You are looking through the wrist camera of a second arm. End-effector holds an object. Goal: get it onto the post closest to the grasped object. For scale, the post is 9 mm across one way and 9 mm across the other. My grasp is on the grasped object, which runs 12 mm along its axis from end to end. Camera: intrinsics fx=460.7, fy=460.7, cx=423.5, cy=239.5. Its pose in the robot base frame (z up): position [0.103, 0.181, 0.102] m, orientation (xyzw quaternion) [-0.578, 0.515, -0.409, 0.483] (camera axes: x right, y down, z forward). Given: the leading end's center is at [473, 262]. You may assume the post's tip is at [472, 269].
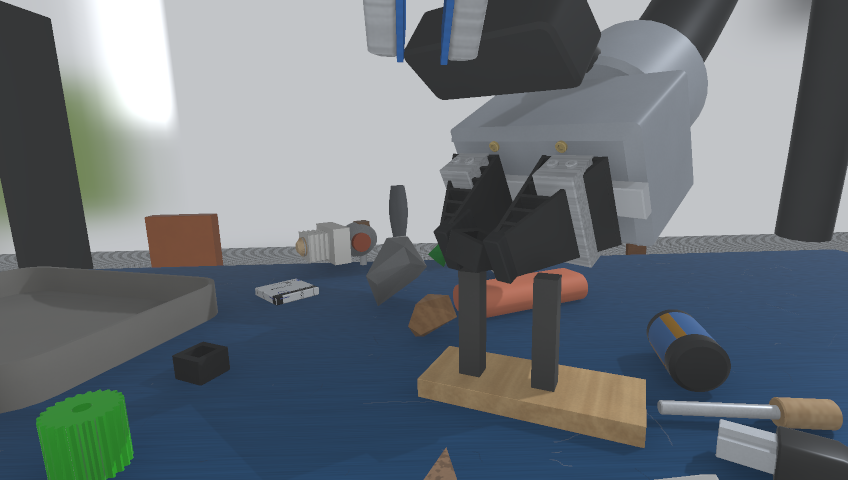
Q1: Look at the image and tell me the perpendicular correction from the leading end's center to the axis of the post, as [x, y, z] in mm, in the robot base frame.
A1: [-0.2, 0.3, 0.0]
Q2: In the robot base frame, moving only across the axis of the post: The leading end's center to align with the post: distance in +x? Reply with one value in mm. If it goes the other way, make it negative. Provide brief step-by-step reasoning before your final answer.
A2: Move right ≈ -0.3 mm, along [0.03, -1.00, 0.00]
Move away from the camera ≈ -0.2 mm, along [1.00, 0.03, 0.00]
x: -0.3 × 0.03 + -0.2 × 1.0 = -0.2 mm
So: -0.2
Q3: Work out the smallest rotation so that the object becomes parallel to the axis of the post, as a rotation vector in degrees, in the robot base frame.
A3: [-14, 5, 0]
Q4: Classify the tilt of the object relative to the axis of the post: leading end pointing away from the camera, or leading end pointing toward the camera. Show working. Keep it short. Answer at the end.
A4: If it were straight, the object would be seen about 76° from end-on
It's seen about 71° from end-on
Its tail end leans 76 - 71 = 5° toward the camera, so its leading end points away from the camera
So: away
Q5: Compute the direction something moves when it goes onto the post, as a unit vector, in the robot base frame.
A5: [0.00, 0.00, -1.00]
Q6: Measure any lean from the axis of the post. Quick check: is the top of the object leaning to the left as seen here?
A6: No.
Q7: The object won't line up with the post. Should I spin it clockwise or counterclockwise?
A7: Spin it 21° counterclockwise.
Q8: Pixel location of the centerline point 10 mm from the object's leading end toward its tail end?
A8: [479, 239]
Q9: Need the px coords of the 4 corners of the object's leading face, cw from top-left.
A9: [444, 256], [471, 252], [502, 268], [475, 273]
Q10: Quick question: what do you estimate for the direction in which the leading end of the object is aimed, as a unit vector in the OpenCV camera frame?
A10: [-0.21, 0.93, 0.30]
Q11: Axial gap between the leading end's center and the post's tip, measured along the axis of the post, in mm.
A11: 2.8 mm
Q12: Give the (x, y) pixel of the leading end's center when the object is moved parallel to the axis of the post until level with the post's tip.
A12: [473, 269]
